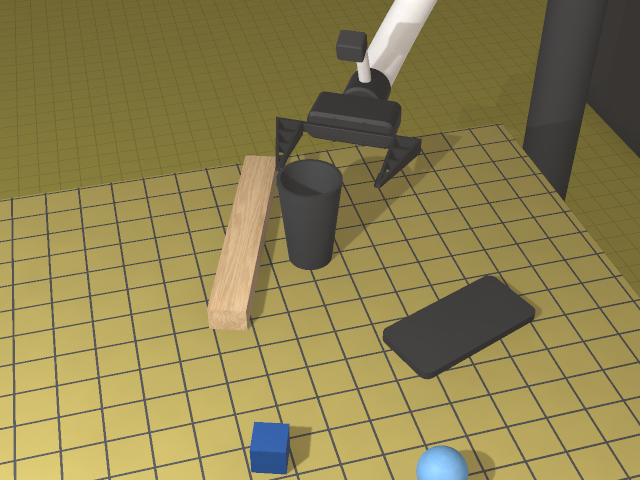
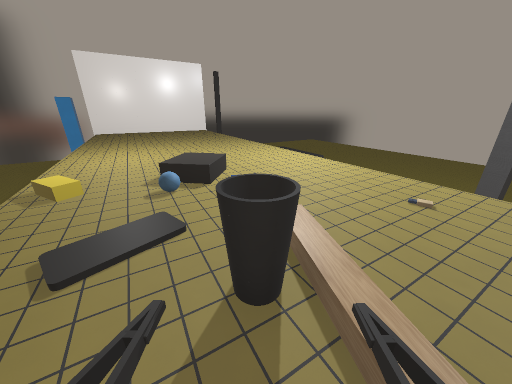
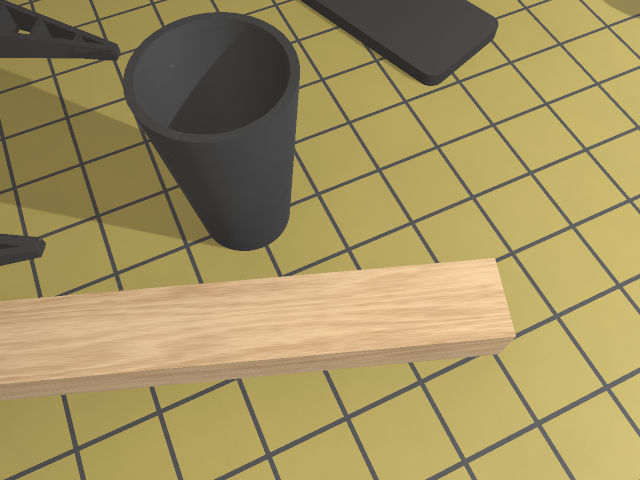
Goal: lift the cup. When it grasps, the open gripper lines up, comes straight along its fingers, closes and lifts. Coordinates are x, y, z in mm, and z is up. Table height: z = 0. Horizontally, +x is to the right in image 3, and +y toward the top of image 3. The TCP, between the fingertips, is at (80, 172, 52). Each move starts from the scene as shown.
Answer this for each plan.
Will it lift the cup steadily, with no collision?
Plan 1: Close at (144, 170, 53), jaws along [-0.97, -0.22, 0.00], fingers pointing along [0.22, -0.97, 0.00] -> Yes
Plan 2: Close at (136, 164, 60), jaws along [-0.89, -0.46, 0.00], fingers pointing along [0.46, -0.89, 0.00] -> Yes
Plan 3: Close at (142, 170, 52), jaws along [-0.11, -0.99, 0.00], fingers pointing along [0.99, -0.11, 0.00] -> Yes
